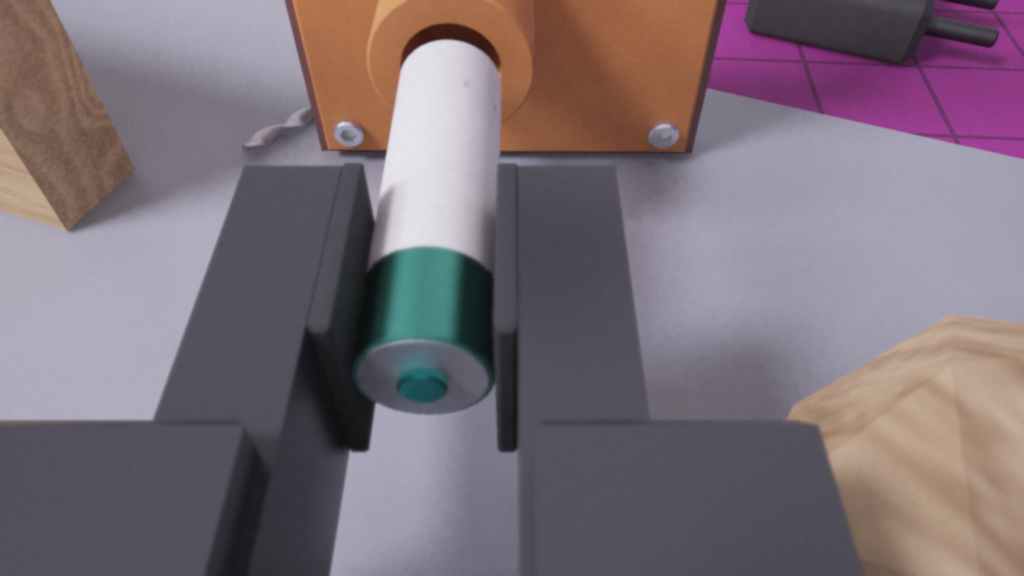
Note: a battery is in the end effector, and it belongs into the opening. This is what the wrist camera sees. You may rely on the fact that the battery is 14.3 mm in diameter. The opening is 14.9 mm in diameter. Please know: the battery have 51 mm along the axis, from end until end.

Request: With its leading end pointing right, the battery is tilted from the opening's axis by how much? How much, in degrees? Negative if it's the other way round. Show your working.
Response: Leading end at [450, 84]
50 mm back along its center line: [422, 380]
If it were straight, that would be at [417, 378]
The difference has a component of 5.7 px right
At about 10.23 px/mm, that's 5.7 / 10.23 = 0.6 mm
Its rear end leans asin(0.6 / 50) = 1° that way, so its leading end points left
Answer: -1
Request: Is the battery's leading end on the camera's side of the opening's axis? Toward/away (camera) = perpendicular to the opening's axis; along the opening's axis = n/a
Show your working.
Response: Leading end at [450, 84], opening at [451, 69]
Gap along the axis ≈ 4.7 mm
Pushed straight in, it lands at [452, 65]
Its miss has a component of 4.3 px towards the camera
Scale that way ≈ 5.93 px/mm
Offset = 4.3 / 5.93 = 0.7 mm
Answer: Yes
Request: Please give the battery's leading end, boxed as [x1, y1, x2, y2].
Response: [400, 39, 500, 124]
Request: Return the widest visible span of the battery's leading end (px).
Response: 101 px
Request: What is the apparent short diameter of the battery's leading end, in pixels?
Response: 85 px
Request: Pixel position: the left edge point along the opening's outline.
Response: [400, 62]
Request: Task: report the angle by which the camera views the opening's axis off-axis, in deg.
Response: 33°
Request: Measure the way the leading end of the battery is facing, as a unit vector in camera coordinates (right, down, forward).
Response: [0.00, -0.76, 0.65]
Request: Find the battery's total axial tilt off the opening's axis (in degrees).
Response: 1°
